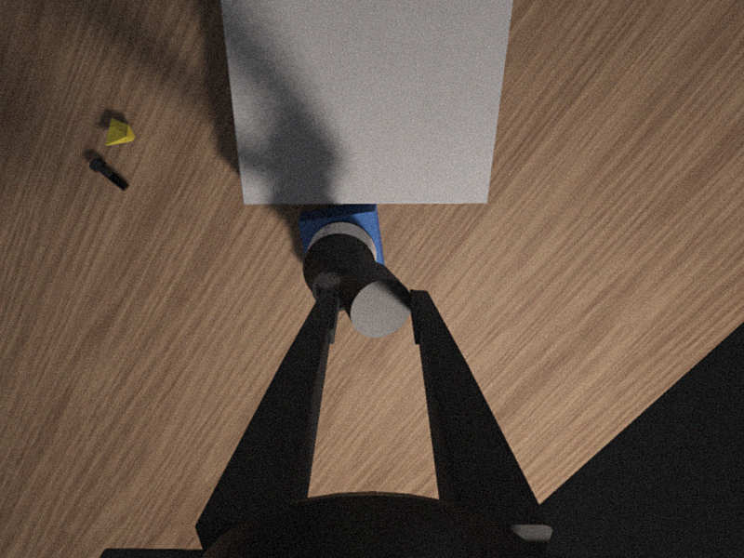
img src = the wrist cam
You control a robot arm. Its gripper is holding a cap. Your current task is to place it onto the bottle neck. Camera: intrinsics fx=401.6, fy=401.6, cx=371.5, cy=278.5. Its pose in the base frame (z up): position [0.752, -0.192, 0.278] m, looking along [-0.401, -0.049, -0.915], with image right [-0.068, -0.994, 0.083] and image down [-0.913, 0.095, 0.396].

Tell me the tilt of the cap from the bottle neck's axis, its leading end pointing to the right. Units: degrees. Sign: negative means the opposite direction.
-18.8
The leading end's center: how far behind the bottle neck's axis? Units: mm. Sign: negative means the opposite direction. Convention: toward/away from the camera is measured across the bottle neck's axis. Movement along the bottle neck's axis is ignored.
-6
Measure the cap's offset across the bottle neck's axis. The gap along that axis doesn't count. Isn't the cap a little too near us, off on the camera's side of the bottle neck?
Yes
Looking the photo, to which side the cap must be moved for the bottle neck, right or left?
Left
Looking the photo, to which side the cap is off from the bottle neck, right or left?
Right
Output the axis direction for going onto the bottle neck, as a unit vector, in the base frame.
[0.01, -0.08, -1.00]
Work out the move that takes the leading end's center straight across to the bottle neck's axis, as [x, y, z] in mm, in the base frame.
[-3.1, 16.2, -1.3]
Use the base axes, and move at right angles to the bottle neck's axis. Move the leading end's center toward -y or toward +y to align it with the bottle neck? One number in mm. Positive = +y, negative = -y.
16
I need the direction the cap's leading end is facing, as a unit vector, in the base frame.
[0.04, 0.25, -0.97]
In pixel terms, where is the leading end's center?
[366, 288]
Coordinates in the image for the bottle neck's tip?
[336, 290]
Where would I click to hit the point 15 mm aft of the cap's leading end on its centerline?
[376, 301]
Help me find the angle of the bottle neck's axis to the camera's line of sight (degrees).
26.0
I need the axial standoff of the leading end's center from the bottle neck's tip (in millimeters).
7
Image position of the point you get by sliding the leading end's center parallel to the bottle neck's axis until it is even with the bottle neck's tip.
[366, 282]
